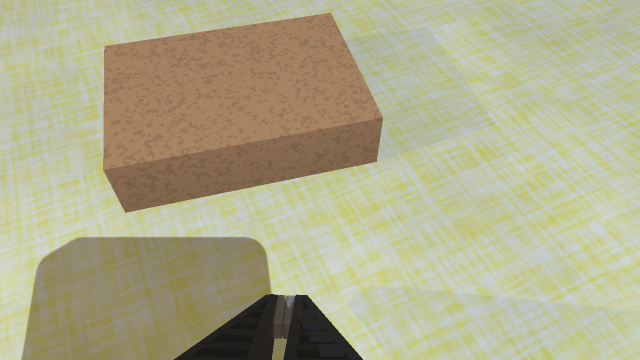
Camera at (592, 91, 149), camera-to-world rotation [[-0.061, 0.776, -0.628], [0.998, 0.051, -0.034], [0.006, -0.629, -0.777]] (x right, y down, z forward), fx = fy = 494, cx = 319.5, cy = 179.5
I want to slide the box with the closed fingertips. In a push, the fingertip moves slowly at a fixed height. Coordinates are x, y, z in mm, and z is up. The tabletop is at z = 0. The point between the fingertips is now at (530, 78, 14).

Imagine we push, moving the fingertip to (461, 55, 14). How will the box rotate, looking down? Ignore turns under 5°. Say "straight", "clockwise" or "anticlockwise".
straight
